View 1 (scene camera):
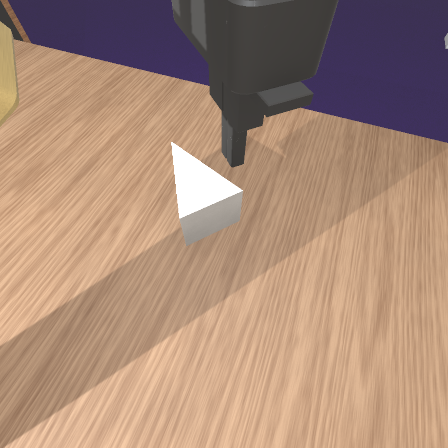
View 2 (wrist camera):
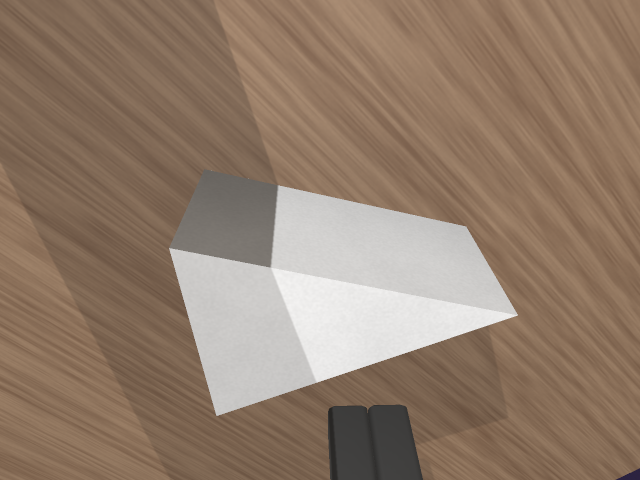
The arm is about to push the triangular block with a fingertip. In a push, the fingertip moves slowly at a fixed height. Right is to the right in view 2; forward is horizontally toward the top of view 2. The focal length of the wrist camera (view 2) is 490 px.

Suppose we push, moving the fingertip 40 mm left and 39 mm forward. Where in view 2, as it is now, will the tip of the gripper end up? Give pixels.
(190, 297)

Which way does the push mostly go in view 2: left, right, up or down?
left

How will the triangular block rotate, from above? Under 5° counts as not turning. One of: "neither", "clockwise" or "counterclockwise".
clockwise
